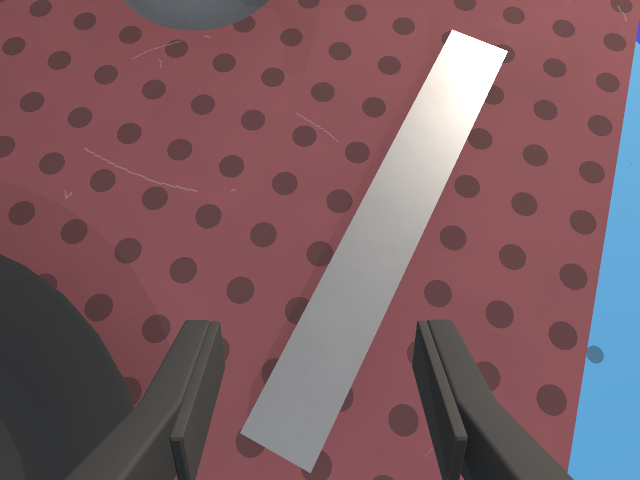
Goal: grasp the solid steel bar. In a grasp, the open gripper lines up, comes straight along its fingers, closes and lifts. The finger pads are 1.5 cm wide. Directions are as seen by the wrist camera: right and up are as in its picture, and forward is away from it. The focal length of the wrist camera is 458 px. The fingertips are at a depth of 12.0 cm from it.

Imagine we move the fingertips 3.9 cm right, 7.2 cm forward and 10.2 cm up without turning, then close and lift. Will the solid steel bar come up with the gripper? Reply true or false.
false

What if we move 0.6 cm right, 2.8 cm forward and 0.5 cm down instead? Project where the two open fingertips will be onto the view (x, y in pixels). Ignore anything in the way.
[260, 340] and [415, 340]

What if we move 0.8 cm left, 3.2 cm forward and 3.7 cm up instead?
[219, 208] and [370, 208]
